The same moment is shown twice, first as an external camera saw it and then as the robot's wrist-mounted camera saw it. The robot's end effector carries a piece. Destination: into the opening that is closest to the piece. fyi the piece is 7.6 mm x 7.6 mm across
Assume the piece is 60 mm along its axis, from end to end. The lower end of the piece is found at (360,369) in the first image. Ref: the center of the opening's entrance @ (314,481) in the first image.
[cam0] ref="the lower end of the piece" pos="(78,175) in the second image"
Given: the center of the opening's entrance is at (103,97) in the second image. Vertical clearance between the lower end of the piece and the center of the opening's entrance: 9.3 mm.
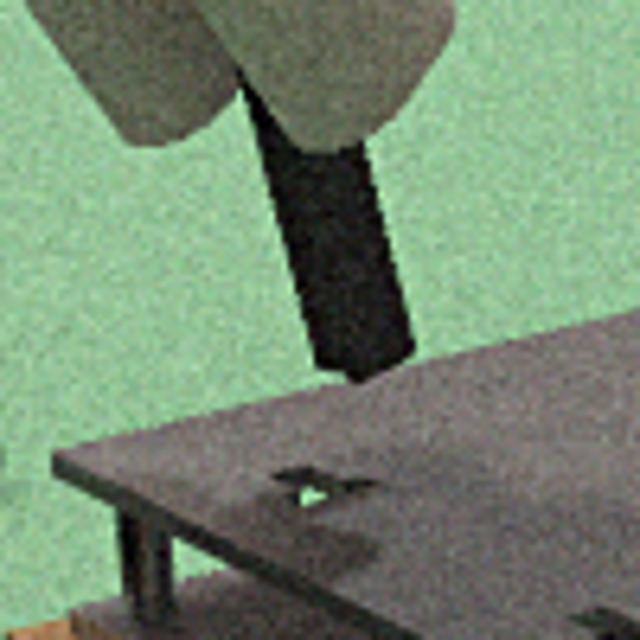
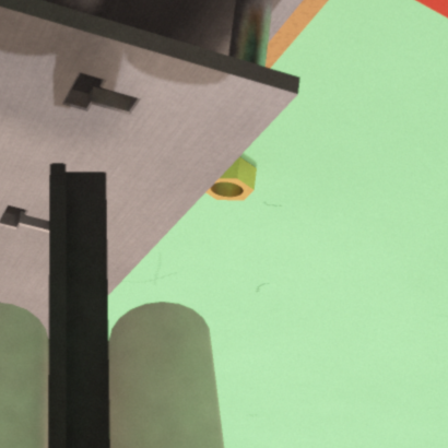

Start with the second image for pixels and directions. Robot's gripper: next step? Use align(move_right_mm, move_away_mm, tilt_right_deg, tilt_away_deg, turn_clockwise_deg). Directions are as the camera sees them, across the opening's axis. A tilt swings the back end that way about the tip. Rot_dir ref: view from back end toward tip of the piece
align(1.6, -5.2, -8, 5, 16)
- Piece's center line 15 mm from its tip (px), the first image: (317,205)
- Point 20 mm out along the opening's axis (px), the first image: (294,262)
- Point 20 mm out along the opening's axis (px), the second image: (80,235)
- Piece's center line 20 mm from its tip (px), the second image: (78,310)
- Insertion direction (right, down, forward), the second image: [0.14, -0.95, 0.27]
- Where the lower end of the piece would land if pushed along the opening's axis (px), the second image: (88,114)
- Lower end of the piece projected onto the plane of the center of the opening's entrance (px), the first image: (368,469)
